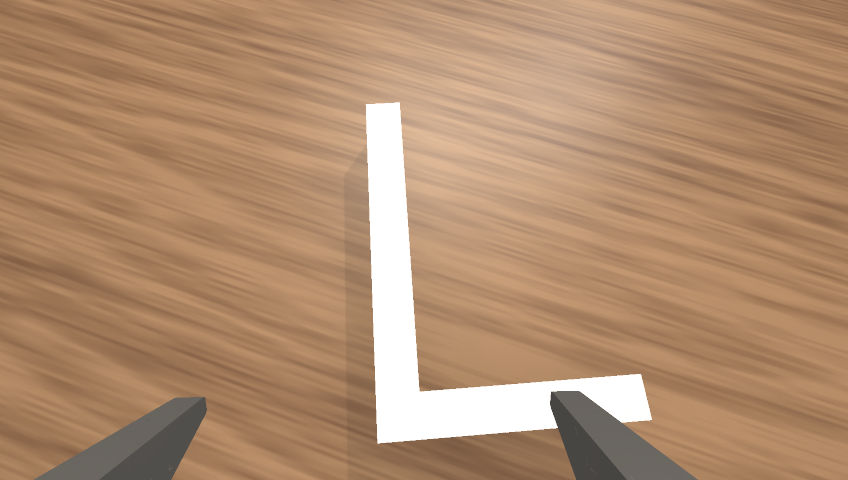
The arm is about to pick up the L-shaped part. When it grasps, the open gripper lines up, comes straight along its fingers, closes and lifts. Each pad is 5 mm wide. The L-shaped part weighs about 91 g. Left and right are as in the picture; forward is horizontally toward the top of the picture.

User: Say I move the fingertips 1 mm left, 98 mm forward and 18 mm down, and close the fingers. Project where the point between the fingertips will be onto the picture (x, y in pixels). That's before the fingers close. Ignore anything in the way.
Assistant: (389, 114)

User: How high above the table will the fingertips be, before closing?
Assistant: 64 mm

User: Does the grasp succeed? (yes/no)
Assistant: no

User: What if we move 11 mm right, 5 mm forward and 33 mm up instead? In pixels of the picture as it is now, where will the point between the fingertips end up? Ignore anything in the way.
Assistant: (426, 370)

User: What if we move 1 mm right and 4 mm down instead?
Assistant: (385, 400)
